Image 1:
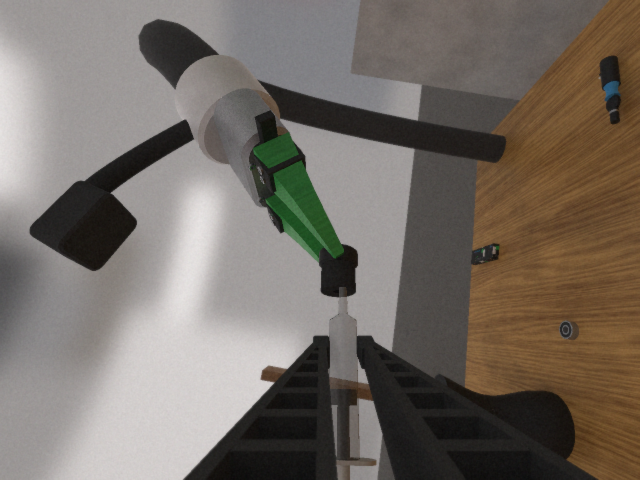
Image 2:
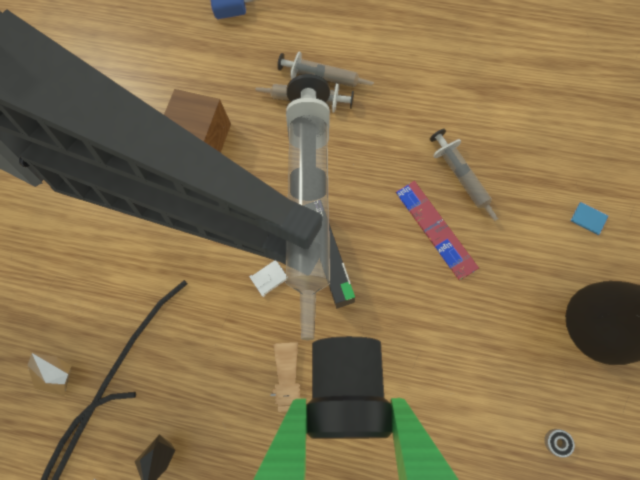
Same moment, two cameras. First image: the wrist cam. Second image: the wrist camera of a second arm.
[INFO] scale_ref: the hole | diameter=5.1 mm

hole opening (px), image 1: (338, 291)
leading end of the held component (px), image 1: (342, 288)
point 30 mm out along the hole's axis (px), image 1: (338, 349)
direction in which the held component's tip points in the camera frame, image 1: [0.03, -0.88, 0.47]
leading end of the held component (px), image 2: (307, 338)
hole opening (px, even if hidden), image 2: (346, 343)
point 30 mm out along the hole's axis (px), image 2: (343, 243)
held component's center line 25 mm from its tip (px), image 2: (308, 256)
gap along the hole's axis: 2 mm
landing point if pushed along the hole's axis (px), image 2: (307, 345)
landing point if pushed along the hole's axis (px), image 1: (342, 284)

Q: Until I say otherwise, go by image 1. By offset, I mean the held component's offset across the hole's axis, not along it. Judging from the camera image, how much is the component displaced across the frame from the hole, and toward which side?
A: 2 mm toward the right

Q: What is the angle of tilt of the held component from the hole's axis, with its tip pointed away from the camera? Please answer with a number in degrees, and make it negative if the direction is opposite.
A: 0.0

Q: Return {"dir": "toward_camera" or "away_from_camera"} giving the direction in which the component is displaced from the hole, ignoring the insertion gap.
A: {"dir": "toward_camera"}

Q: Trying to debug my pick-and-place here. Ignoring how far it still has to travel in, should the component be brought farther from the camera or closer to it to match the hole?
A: Farther
